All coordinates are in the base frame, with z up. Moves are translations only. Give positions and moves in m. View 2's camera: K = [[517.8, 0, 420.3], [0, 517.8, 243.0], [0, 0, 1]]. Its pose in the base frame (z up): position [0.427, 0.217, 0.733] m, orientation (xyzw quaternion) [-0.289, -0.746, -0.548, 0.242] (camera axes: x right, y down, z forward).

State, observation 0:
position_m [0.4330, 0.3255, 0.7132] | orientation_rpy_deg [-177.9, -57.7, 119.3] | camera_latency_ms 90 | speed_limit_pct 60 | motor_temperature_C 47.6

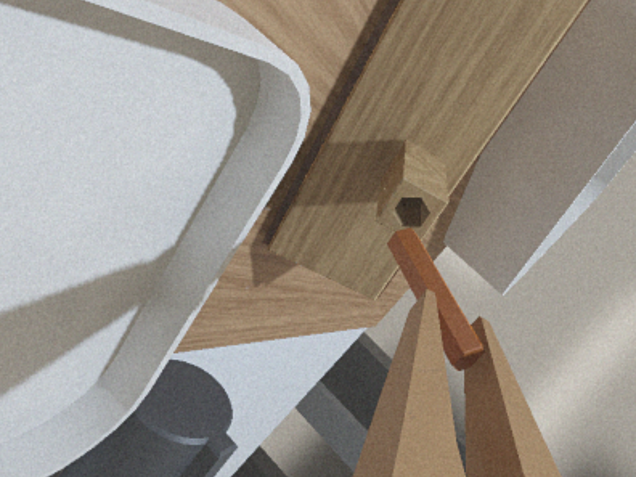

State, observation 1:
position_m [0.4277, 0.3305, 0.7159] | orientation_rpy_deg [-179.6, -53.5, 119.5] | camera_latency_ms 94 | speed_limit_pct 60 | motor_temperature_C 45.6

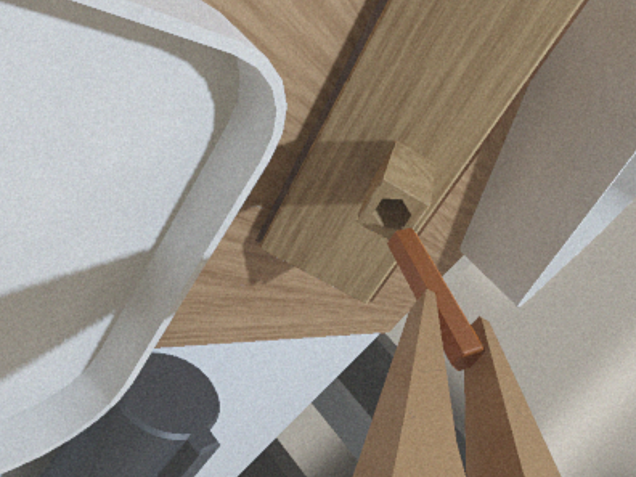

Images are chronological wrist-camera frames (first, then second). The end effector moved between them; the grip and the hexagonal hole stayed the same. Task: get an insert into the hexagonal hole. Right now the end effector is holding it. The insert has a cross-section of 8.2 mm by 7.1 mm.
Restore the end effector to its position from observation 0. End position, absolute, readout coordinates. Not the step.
[0.4330, 0.3255, 0.7132]
